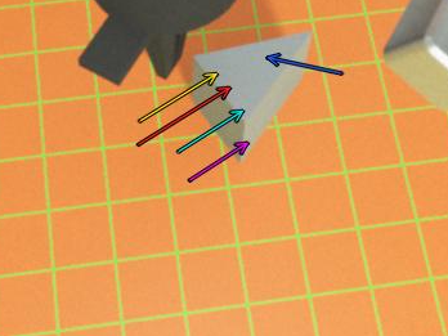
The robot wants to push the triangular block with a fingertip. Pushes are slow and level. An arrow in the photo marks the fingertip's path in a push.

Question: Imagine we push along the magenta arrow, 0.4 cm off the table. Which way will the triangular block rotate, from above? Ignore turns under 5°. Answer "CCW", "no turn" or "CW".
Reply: CCW
